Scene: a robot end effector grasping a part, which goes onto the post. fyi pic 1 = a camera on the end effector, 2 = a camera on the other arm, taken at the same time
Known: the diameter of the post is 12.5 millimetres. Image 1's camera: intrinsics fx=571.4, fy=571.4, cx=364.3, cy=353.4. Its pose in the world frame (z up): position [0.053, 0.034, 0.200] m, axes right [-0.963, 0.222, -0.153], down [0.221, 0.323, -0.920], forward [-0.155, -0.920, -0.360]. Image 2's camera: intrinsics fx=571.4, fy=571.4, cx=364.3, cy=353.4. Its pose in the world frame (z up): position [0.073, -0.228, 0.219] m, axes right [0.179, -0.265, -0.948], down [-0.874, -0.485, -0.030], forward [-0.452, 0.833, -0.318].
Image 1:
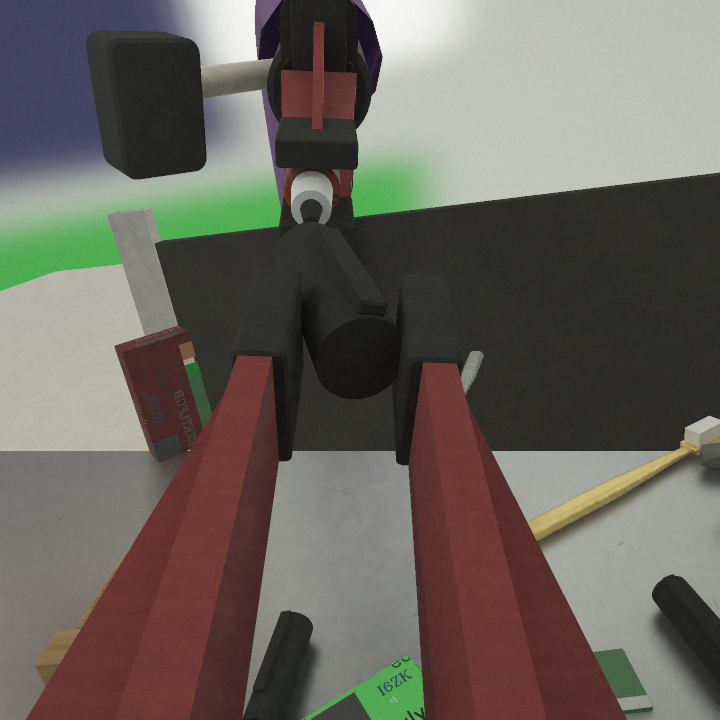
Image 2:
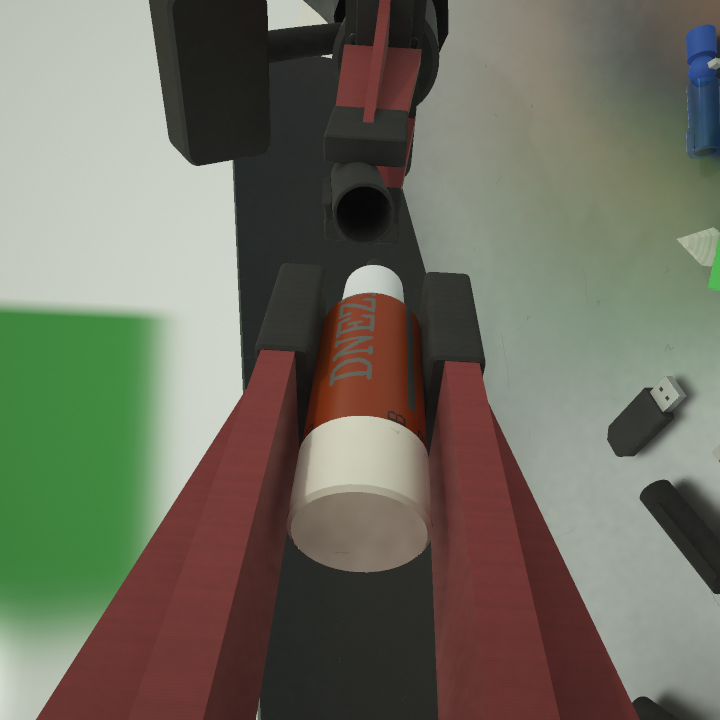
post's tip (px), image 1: [310, 223]
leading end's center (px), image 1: [309, 253]
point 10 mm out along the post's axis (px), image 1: [309, 239]
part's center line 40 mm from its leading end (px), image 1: [351, 338]
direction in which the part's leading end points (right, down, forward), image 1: [-0.26, -0.51, 0.82]
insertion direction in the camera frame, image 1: [-0.06, -0.60, 0.80]
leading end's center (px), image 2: [364, 214]
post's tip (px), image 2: [375, 266]
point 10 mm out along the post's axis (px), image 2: [376, 243]
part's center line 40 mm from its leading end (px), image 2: [356, 182]
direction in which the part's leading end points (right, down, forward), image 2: [0.06, 0.46, -0.89]
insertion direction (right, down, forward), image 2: [-0.05, 0.62, -0.78]
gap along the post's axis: 24.6 mm
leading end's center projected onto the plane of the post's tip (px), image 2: [358, 266]
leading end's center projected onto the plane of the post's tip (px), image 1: [311, 211]
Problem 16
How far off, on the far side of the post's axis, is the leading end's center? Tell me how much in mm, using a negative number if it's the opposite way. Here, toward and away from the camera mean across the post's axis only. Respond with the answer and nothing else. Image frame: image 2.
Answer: +0.3
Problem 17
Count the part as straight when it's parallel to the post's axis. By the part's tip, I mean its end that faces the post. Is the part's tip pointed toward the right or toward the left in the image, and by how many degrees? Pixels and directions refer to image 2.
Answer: Toward the right, 5.3°
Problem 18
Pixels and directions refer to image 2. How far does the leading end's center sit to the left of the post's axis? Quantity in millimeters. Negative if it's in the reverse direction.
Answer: +3.5
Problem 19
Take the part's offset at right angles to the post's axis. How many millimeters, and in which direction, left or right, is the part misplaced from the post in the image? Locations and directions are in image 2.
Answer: 3.5 mm, left
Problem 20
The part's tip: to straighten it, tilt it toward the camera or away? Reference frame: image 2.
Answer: Away, by 11.7°.
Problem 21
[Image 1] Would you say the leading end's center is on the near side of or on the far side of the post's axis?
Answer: near side
